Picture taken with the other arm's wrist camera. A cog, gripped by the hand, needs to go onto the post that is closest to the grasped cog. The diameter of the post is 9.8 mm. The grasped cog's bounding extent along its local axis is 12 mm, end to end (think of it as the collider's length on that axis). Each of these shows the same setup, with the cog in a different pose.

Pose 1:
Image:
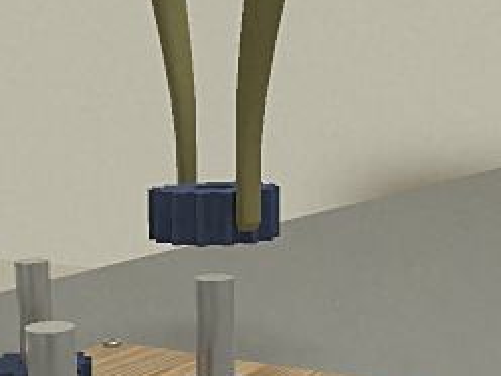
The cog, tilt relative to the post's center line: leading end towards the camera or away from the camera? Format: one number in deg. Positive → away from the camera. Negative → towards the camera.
0
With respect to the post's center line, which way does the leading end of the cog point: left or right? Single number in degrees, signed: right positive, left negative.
0
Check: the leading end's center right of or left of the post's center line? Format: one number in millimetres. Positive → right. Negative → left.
0
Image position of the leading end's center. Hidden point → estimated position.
(214, 236)
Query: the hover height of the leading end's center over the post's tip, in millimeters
10 mm

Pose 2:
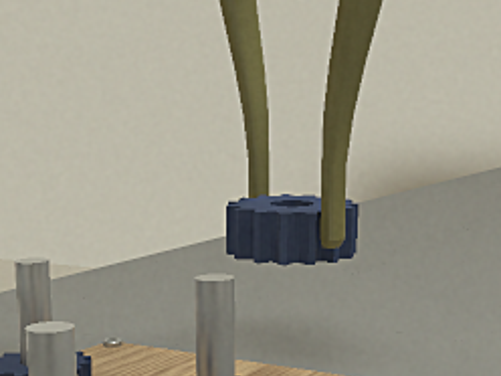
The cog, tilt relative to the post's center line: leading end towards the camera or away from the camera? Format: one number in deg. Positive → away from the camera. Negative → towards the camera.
+2
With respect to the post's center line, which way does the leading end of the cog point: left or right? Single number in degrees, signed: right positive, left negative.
-1
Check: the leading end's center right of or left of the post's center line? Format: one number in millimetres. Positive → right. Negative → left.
+18
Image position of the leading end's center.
(290, 252)
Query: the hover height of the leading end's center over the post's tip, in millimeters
5 mm

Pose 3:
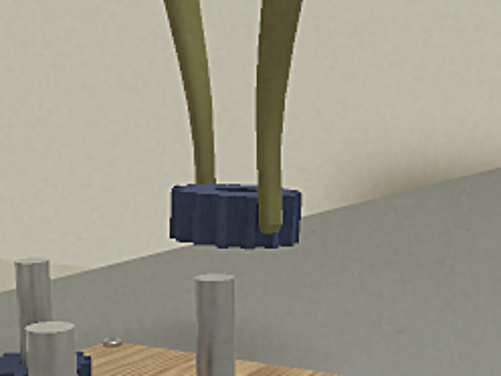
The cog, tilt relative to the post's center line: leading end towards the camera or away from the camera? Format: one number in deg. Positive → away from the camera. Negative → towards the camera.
0
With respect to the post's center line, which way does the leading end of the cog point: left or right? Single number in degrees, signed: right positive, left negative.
-4
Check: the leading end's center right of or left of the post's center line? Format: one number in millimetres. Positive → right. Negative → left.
+5
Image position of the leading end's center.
(233, 239)
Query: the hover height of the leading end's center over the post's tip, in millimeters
9 mm

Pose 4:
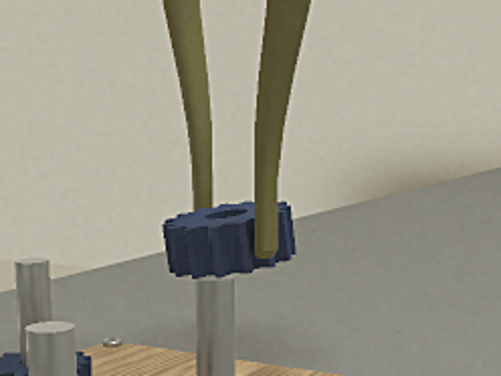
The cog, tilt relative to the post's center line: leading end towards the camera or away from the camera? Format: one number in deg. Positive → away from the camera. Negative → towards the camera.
+3
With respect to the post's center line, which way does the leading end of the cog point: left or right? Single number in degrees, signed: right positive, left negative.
+7
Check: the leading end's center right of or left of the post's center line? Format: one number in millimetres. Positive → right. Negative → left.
+4
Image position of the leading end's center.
(232, 261)
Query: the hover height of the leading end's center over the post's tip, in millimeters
3 mm
